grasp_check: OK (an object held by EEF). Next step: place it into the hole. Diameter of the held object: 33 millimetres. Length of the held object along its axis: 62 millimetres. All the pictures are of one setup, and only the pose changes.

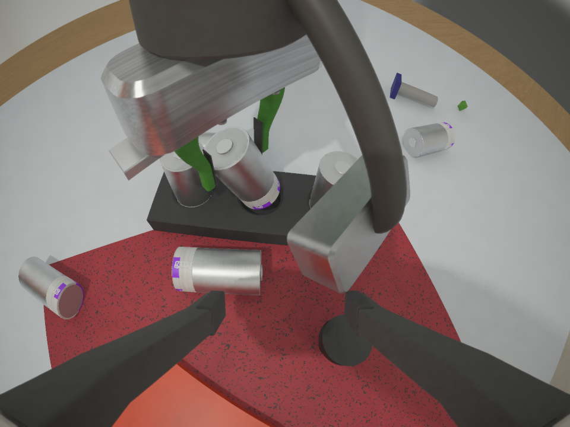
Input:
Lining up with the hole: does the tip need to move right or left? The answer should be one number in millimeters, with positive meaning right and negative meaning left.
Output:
0.0

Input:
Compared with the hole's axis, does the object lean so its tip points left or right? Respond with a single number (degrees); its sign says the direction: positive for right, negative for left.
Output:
21

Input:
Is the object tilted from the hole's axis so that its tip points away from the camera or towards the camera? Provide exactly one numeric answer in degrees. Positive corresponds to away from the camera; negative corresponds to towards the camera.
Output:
6

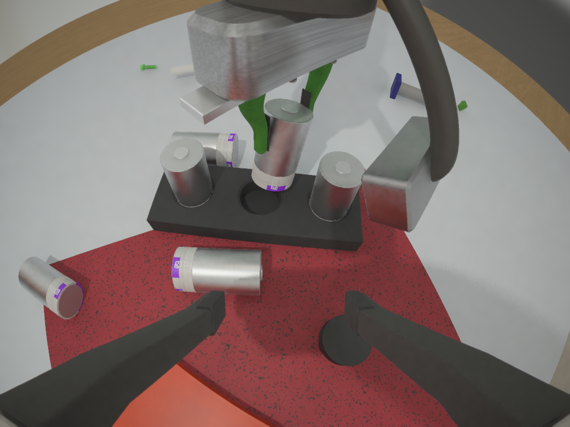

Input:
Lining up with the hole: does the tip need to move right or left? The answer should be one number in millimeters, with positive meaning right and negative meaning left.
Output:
-9.0

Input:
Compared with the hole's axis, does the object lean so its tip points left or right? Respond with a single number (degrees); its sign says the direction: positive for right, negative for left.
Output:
-9

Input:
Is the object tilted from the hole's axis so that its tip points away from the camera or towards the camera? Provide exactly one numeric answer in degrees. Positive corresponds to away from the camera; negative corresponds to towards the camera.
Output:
-11

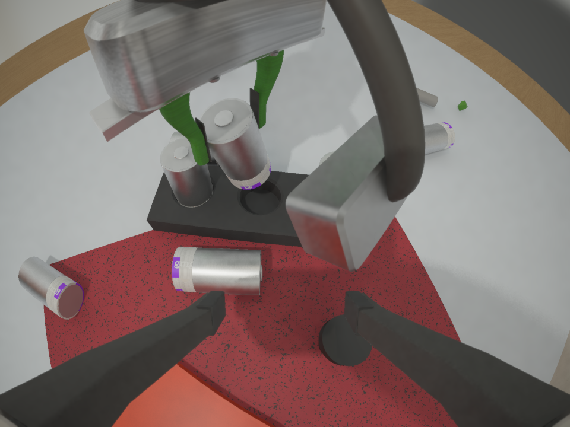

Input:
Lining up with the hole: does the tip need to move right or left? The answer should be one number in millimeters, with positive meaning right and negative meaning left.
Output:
8.0

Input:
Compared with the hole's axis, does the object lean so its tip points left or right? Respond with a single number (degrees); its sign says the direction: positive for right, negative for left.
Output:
12

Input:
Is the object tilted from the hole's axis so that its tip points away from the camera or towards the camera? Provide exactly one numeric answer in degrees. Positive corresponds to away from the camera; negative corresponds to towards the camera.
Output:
10

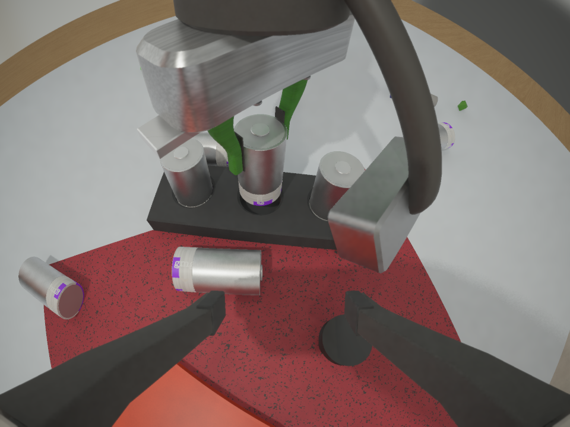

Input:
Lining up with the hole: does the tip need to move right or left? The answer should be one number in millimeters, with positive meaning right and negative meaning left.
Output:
0.0

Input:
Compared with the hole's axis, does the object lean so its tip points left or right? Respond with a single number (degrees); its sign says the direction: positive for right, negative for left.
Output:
0

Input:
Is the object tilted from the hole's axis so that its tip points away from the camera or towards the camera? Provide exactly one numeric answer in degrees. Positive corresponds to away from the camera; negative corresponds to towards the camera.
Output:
0

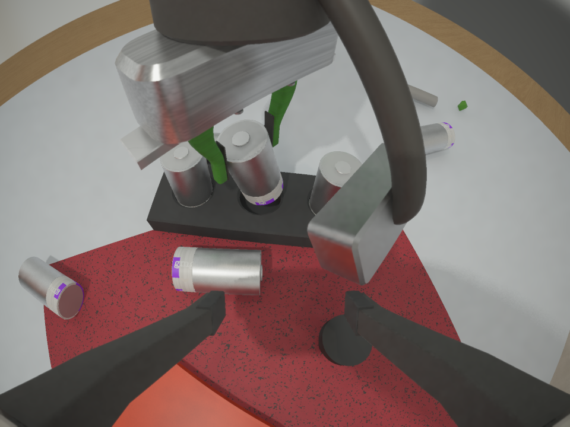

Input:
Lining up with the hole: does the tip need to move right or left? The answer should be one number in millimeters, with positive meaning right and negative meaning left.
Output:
-1.9

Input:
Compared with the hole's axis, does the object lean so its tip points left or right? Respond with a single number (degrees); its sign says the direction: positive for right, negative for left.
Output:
13

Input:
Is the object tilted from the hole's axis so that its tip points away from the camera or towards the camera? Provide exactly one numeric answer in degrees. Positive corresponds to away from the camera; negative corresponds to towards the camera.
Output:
7

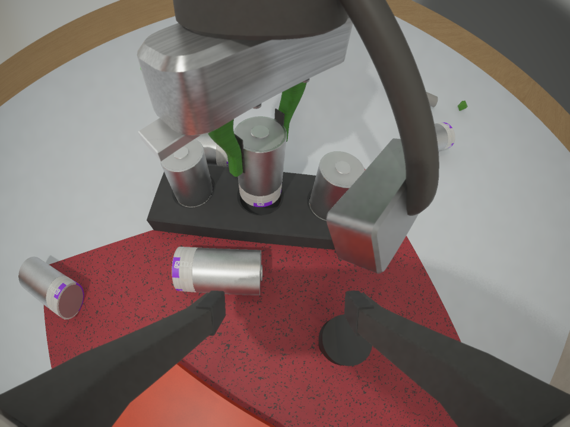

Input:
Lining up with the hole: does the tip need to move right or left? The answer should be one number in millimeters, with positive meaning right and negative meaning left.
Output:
0.0

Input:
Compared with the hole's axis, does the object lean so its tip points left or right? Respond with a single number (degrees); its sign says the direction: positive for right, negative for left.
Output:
0

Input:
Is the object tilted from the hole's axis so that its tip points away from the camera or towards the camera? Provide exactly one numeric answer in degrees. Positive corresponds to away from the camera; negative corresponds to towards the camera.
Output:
0

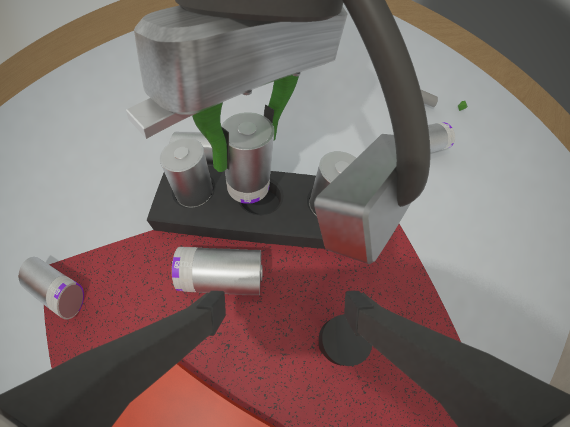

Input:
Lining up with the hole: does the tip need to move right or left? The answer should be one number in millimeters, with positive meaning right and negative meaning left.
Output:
9.5

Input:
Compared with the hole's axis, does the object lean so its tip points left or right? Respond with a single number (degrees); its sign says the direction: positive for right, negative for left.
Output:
-1

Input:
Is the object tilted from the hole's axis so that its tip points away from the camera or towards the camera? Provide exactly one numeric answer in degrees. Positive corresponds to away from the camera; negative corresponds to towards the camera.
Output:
2

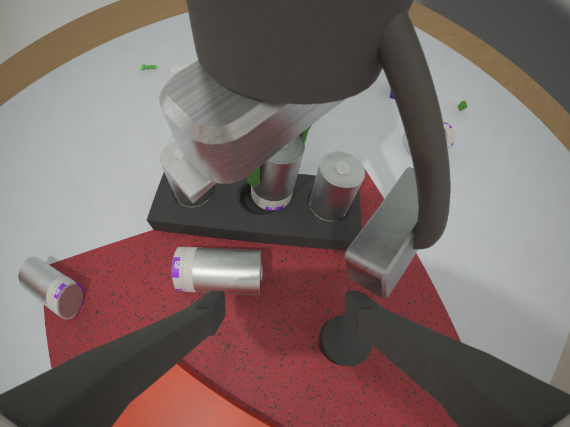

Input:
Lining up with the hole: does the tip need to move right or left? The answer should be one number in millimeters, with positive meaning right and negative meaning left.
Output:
-8.9

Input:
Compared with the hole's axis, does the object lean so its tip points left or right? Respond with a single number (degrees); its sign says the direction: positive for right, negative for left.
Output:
-3

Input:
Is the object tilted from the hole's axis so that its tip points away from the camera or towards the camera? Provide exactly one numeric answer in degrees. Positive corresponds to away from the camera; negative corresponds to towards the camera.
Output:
3
